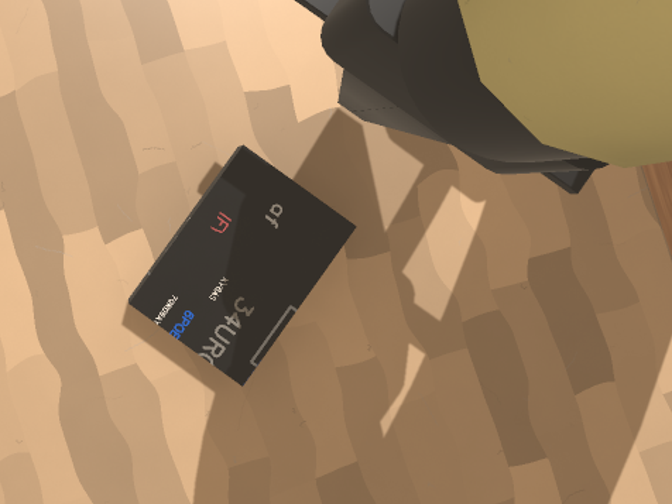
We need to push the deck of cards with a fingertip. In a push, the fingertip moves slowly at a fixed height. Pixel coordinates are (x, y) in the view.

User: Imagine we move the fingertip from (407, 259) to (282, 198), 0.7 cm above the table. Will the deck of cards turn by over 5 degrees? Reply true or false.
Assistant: true
